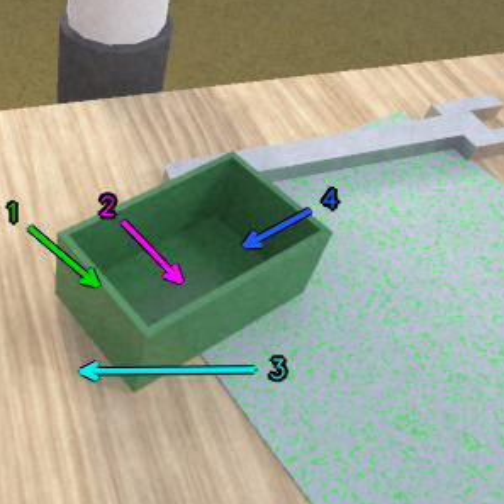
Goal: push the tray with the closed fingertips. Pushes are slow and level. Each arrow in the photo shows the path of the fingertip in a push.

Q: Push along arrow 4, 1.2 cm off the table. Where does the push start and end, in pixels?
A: From (308, 211) to (245, 245)

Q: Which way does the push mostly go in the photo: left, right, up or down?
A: left

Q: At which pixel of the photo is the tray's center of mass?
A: (184, 270)

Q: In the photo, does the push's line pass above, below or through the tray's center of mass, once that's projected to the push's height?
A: Through it

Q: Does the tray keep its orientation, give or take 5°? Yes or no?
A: Yes
